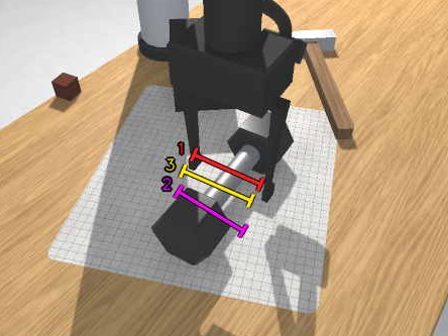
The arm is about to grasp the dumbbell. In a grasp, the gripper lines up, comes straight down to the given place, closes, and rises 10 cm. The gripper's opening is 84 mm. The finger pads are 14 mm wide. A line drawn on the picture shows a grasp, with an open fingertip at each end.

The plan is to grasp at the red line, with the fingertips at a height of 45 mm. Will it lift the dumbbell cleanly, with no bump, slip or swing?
No
